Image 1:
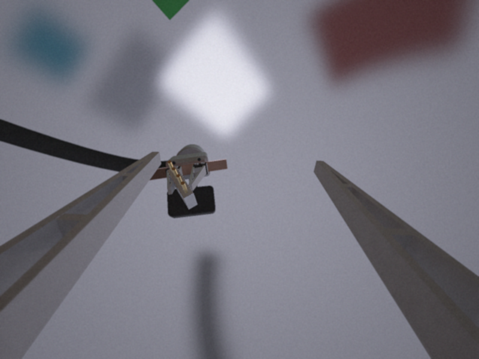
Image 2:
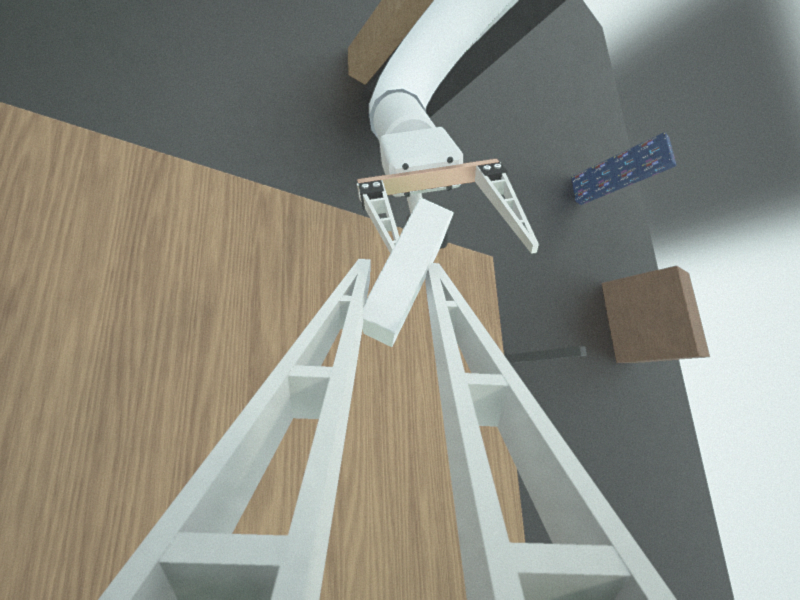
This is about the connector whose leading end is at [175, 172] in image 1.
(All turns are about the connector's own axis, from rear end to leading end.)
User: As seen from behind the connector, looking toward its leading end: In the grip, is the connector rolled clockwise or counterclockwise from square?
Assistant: Clockwise
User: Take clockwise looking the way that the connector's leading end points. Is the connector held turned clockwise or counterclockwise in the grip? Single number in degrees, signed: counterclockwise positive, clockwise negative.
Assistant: -23
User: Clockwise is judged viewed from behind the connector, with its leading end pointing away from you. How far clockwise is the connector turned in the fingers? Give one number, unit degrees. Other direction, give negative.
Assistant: 23
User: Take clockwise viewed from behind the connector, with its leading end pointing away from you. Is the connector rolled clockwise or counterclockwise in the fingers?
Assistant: Clockwise
